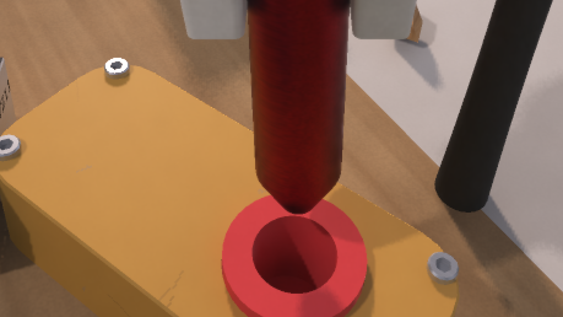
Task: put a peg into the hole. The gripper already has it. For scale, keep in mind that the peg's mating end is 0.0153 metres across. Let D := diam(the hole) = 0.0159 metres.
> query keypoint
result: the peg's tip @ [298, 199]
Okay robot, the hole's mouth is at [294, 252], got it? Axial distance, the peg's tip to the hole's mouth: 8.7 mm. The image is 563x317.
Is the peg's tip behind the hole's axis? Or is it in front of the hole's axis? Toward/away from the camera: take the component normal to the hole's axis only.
behind

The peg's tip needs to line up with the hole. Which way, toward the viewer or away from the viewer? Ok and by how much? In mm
5.1 mm toward

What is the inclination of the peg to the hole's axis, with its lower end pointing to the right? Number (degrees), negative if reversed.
5

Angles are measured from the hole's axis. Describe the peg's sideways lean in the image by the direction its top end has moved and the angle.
Left, 5°
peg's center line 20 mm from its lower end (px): [298, 122]
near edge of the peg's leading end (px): [296, 214]
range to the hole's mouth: 14.0 cm
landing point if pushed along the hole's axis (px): [294, 228]
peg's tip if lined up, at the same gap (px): [299, 223]
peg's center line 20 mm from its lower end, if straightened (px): [308, 123]
